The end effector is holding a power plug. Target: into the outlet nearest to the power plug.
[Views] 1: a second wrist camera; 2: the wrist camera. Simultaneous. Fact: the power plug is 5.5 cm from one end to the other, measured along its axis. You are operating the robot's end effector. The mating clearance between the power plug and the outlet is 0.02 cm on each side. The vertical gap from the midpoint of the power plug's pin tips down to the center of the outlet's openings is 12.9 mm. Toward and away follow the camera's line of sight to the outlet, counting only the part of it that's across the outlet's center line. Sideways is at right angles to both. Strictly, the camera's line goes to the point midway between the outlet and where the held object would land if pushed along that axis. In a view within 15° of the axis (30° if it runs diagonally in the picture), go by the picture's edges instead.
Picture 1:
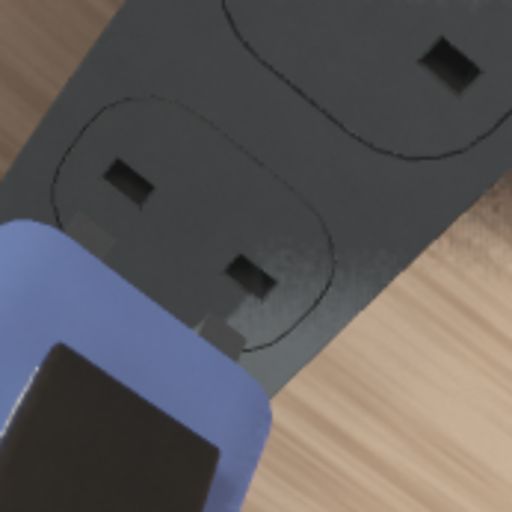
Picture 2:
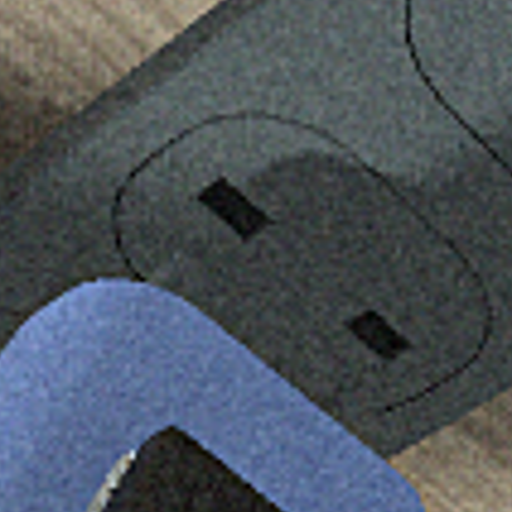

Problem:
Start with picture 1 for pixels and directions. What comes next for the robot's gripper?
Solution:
It's lined up and straight, so slide it straight in.
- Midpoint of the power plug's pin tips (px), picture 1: (157, 282)
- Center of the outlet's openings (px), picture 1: (189, 231)
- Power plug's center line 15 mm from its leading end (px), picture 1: (117, 350)
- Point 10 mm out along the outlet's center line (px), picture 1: (165, 271)
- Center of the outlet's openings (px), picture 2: (307, 275)
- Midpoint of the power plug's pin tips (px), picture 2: (276, 344)
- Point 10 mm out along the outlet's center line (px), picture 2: (282, 327)
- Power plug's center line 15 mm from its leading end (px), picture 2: (232, 436)
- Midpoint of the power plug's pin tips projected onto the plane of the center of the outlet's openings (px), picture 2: (308, 276)
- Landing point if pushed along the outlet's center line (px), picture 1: (188, 231)
